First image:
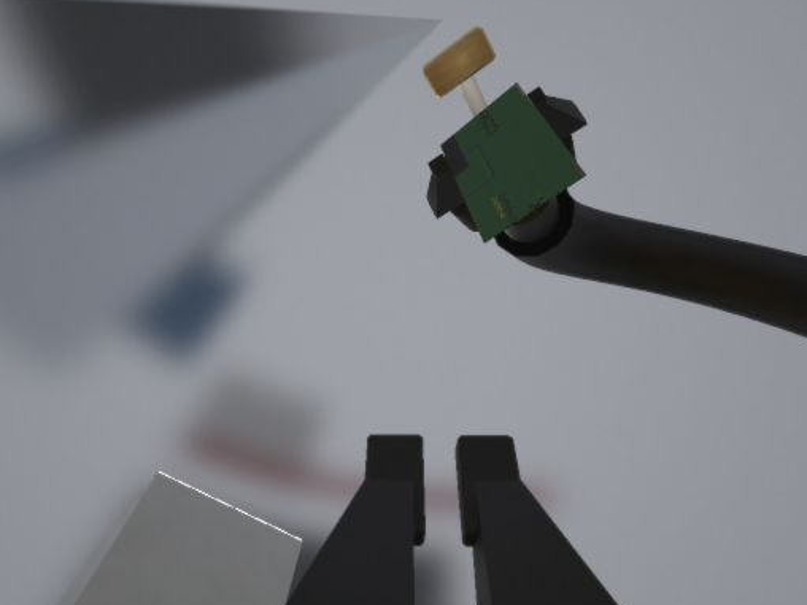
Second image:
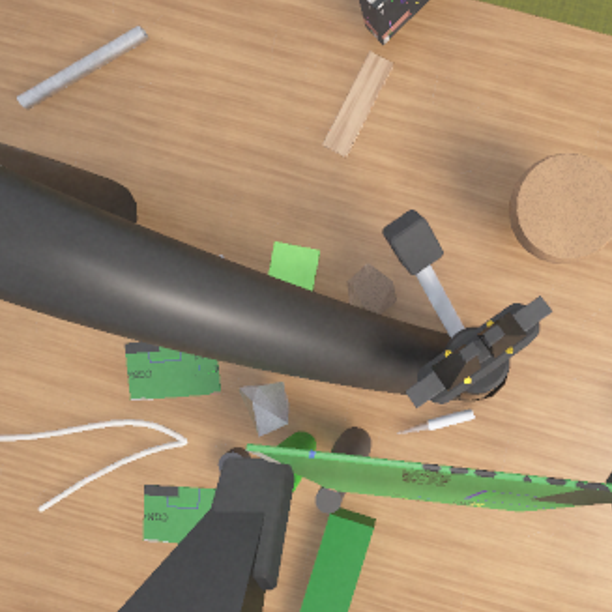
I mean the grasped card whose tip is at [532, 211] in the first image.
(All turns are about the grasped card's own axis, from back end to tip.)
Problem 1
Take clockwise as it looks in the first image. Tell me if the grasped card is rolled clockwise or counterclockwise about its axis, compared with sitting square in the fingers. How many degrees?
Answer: counterclockwise, 6°
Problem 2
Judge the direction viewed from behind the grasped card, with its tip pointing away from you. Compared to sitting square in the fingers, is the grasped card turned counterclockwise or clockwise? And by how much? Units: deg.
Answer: clockwise, 6°
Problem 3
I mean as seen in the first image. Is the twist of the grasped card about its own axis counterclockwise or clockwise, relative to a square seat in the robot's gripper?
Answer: counterclockwise
